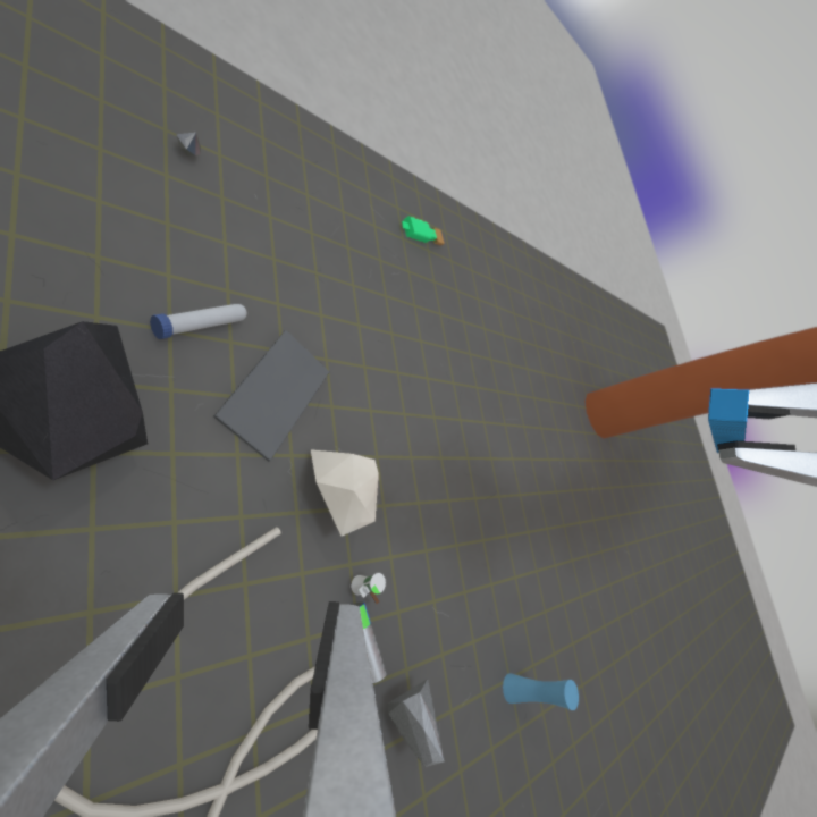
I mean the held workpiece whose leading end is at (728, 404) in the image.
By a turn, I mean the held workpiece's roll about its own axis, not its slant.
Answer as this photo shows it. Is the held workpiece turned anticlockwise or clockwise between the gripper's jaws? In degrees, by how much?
clockwise, 10°
